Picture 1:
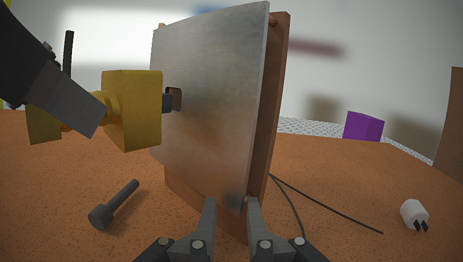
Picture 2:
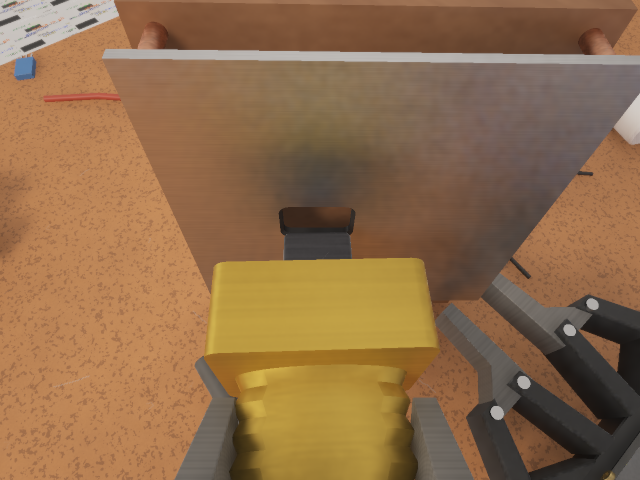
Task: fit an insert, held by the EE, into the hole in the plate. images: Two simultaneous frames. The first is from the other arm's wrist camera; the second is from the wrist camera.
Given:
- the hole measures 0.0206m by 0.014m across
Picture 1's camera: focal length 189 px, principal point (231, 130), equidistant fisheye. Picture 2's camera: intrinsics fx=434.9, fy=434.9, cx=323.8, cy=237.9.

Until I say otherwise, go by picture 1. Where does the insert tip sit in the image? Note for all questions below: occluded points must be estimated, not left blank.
(164, 101)
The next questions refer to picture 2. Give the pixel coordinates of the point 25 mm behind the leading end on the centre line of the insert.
(319, 322)
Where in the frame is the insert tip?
(316, 243)
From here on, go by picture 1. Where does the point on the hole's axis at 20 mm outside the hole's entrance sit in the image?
(146, 100)
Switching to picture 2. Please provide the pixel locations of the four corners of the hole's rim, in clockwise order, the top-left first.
(281, 209), (353, 209), (349, 235), (284, 235)
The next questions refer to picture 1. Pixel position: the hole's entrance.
(172, 98)
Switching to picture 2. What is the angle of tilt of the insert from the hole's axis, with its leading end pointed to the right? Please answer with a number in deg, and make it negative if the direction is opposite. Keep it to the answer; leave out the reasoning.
-1.3
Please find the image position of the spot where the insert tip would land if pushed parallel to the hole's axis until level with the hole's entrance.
(316, 226)
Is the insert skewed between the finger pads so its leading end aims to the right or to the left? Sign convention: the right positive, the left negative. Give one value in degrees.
-2.2
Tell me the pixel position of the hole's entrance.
(317, 222)
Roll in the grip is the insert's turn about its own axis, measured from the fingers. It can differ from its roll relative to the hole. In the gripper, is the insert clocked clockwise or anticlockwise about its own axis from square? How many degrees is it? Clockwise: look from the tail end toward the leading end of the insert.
1.5 deg clockwise
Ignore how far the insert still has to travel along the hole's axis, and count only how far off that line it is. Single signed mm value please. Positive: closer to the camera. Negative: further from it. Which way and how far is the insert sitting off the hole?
-2
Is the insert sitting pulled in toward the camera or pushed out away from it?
Pushed out away from the camera, 2 mm.
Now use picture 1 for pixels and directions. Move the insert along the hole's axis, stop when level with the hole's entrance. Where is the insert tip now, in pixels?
(172, 101)
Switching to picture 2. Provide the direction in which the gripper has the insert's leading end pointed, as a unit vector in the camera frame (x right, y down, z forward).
[-0.04, -0.85, 0.53]
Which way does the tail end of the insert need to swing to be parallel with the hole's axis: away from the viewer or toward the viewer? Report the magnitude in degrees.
0.1 deg toward
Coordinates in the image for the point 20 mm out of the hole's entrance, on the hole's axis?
(317, 282)
